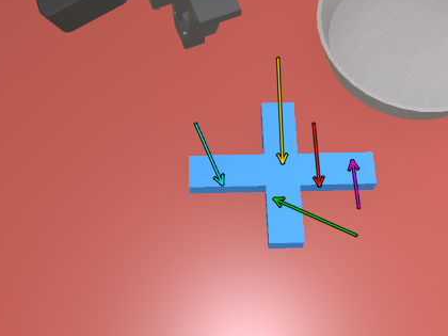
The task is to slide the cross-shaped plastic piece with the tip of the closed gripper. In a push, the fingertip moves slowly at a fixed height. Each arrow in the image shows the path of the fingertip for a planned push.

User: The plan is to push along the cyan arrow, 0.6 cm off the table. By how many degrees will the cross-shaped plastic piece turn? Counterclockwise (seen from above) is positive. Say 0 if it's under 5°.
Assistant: 22
